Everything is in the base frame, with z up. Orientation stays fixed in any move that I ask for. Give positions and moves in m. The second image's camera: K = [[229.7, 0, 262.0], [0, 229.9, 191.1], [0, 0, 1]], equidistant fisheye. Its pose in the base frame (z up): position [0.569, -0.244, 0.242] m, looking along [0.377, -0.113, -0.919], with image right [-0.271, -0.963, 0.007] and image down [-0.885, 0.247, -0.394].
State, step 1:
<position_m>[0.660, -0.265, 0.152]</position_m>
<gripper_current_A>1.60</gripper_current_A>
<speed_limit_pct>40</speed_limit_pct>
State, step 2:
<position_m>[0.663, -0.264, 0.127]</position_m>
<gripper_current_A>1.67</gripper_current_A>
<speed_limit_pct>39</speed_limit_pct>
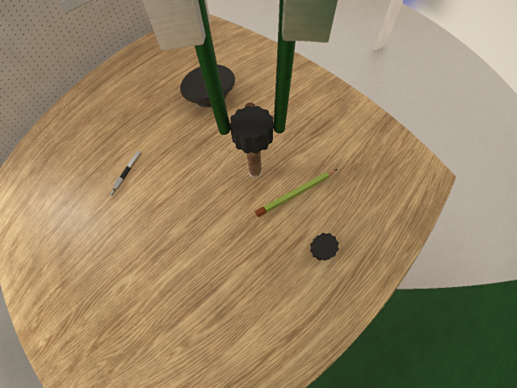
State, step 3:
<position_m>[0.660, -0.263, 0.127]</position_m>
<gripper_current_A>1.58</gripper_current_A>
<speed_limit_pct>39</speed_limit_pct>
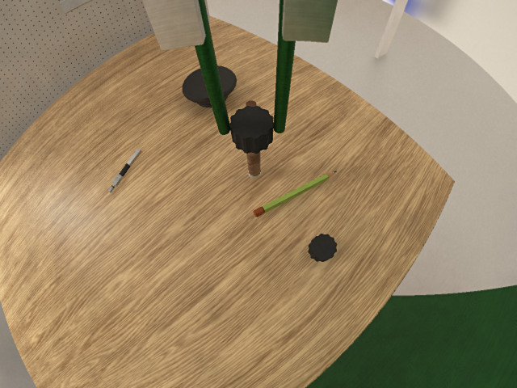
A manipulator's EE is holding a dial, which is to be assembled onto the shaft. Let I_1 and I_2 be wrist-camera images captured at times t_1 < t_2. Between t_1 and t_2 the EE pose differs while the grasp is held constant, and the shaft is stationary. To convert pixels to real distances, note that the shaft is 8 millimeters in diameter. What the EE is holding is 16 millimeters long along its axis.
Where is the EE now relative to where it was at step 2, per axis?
[-0.003, 0.001, 0.000]

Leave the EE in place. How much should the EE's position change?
[0.000, 0.000, 0.000]
